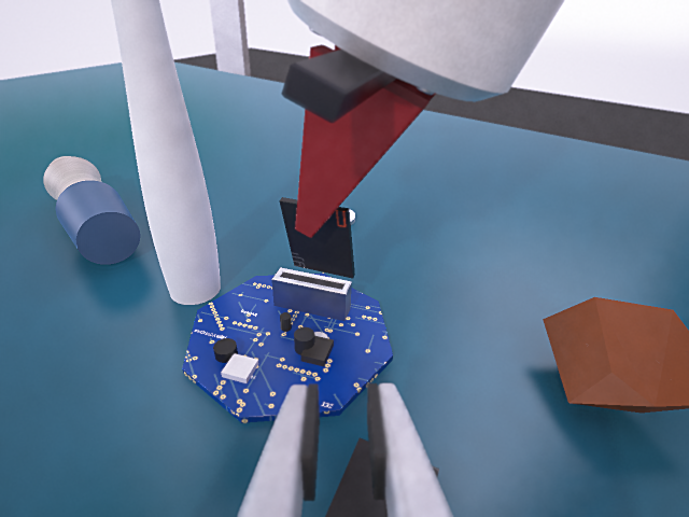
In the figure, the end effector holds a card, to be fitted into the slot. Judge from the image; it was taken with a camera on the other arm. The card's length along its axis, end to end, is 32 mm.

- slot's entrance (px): (311, 279)
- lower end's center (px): (324, 270)
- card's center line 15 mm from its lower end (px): (319, 241)
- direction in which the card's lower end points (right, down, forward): [0.08, 0.70, 0.71]
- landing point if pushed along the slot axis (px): (324, 281)
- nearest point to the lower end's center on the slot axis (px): (311, 268)
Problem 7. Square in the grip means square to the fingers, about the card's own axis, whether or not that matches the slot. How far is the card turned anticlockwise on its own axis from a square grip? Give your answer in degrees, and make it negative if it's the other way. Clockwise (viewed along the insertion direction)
-2
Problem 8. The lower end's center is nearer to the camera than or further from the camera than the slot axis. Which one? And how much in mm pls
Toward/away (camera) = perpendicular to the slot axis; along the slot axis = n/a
1.5 mm nearer
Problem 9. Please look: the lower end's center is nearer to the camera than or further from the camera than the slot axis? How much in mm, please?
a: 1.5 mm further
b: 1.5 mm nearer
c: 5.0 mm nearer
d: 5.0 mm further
b
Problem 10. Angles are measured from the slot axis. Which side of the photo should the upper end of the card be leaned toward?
The right.
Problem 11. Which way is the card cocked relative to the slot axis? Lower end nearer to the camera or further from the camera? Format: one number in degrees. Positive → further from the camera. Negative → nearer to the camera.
11
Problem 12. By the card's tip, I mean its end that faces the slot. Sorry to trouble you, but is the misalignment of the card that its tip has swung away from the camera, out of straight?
Yes
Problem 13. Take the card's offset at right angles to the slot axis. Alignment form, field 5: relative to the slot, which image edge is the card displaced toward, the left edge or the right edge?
Right edge
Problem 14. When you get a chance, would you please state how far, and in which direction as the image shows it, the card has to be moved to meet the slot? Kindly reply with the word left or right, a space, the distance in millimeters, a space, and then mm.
left 4.8 mm
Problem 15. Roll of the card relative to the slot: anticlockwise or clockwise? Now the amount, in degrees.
3° clockwise
